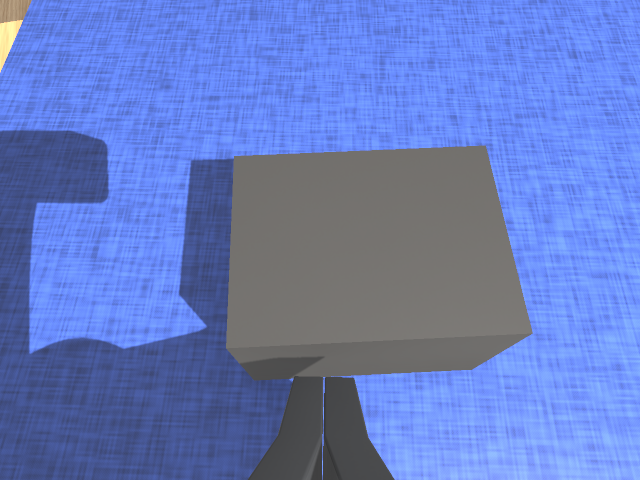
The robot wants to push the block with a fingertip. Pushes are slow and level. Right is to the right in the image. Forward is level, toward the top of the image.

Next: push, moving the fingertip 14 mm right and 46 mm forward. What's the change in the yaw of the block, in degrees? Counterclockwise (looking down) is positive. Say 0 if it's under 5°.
0

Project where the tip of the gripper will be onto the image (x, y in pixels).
(367, 256)
